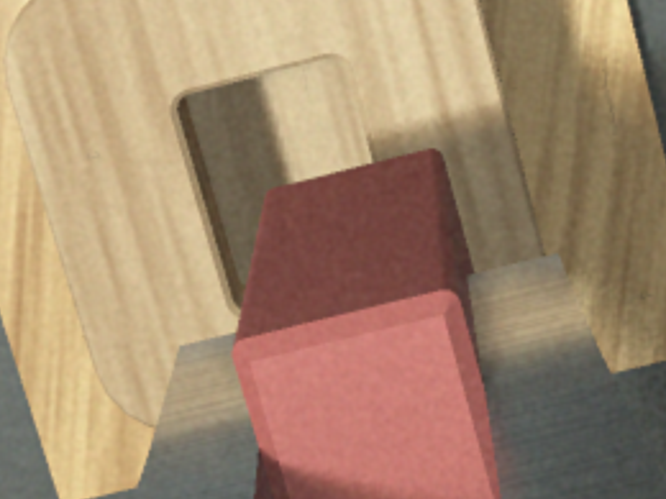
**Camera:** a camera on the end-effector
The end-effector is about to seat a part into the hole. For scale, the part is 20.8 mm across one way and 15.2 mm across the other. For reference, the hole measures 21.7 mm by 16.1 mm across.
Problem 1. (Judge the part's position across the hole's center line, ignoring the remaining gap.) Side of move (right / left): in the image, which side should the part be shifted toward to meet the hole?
Left
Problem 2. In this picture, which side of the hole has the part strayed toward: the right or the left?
It has strayed toward the right.
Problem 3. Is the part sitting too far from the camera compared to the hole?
Yes
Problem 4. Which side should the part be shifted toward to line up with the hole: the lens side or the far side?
the lens side
